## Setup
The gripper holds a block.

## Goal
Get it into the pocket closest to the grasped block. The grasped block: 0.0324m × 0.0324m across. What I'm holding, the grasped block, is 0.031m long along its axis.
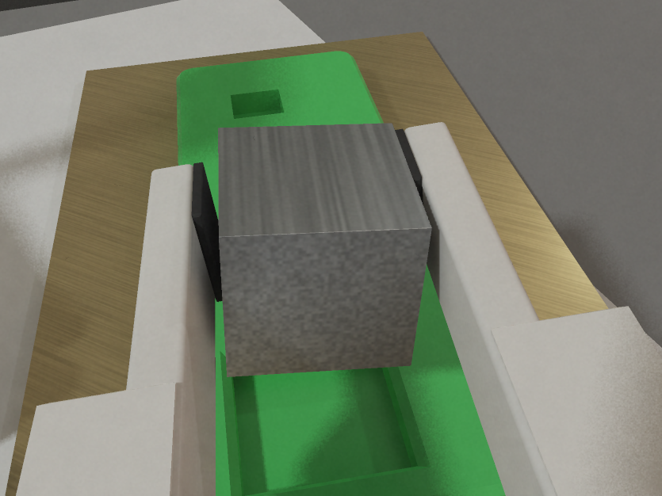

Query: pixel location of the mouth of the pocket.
[316, 403]
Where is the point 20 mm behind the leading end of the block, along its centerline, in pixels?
[313, 224]
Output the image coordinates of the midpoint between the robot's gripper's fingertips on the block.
[305, 189]
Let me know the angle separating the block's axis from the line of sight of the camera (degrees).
47
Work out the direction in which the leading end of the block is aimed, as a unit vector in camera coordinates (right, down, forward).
[-0.03, 0.81, 0.59]
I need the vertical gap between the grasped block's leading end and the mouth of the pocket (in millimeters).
29.0
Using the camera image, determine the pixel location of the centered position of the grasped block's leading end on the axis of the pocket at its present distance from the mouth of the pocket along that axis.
[308, 307]
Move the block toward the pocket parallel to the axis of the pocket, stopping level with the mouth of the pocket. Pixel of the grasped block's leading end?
[318, 404]
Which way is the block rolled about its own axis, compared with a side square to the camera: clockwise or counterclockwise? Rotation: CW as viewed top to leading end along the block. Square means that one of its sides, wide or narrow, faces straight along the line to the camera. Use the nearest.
counterclockwise
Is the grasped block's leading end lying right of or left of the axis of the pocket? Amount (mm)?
0.4 mm right
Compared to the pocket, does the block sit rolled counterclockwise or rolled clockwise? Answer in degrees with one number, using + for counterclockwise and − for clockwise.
-3
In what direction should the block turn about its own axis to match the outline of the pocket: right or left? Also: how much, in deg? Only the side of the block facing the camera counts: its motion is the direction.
3° right
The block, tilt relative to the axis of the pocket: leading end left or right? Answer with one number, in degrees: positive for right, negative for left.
-5
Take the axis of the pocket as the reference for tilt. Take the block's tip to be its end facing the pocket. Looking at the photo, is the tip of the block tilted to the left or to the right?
To the left.
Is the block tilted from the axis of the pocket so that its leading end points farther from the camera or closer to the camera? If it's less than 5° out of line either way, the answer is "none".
none
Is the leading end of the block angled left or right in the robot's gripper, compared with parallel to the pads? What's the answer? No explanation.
left
